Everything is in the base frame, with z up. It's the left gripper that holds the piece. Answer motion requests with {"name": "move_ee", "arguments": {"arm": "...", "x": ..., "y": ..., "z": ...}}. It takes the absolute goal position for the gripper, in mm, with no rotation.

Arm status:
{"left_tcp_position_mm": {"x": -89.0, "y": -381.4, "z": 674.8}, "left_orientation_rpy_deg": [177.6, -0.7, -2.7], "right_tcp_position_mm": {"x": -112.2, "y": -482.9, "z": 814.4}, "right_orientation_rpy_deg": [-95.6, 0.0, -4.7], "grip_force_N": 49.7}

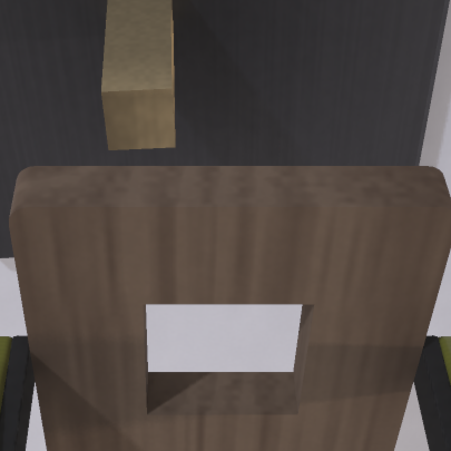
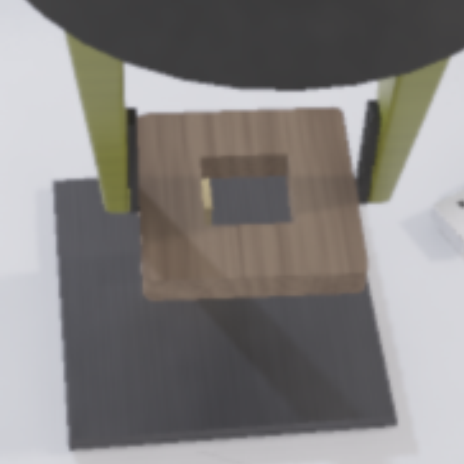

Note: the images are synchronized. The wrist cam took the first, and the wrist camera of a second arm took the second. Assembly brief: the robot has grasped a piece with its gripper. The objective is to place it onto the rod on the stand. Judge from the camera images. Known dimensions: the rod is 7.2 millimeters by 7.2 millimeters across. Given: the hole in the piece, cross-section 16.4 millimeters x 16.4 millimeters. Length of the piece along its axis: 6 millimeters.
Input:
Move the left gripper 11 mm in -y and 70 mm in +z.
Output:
{"name": "move_ee", "arguments": {"arm": "left", "x": -89.0, "y": -392.4, "z": 744.8}}
